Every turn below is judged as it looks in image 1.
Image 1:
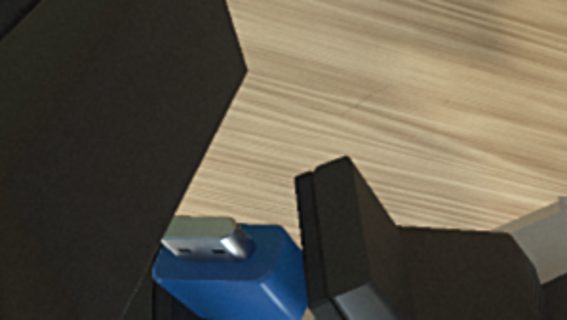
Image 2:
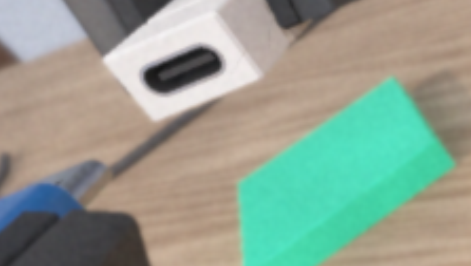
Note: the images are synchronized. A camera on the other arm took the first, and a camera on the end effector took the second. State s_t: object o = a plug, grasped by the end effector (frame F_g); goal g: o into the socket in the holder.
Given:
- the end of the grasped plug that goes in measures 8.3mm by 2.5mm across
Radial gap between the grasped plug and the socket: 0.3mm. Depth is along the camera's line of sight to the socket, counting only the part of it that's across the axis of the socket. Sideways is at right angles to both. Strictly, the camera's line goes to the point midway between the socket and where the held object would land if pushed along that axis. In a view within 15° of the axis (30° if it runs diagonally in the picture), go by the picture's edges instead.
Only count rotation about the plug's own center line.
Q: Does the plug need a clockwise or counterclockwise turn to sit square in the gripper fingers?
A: Counterclockwise
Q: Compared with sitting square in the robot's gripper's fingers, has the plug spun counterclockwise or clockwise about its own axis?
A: Clockwise
